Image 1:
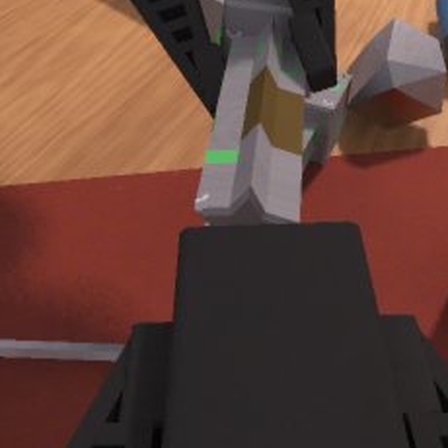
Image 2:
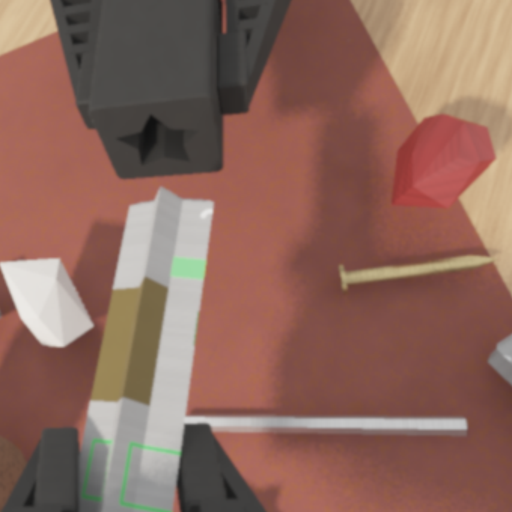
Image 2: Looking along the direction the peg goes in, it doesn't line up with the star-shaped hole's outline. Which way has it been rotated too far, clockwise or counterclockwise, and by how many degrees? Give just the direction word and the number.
counterclockwise 7
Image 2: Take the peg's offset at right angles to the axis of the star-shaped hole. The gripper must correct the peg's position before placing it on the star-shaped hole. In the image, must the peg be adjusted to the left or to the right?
To the left
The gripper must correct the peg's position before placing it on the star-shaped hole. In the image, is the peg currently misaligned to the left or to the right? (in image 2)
To the right
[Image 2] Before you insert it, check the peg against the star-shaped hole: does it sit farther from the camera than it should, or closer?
Farther
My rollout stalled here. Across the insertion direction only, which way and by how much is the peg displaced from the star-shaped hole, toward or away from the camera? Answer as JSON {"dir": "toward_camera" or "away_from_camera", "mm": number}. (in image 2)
{"dir": "away_from_camera", "mm": 1.3}
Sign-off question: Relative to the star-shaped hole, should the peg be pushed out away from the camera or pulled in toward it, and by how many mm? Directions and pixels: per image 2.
In toward the camera, 1.3 mm
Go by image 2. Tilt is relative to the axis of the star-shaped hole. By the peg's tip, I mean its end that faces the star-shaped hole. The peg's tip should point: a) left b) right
a
